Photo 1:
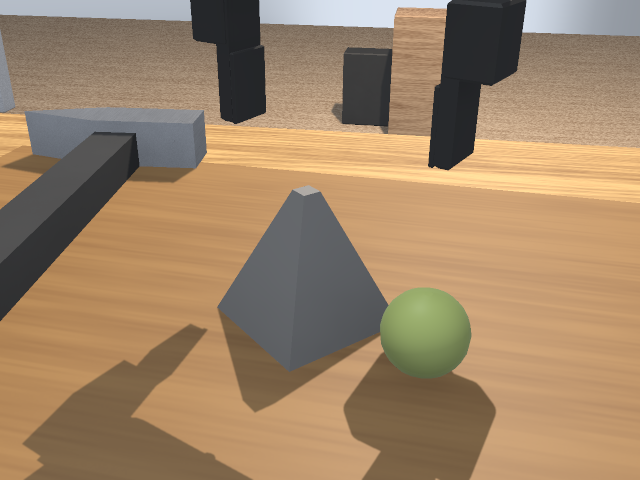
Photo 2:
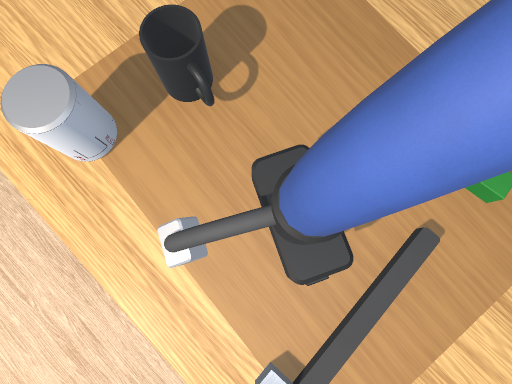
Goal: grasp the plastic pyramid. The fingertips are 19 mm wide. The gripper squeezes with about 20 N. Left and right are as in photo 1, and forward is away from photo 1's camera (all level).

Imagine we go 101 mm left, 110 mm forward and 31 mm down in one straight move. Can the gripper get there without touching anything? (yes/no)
yes
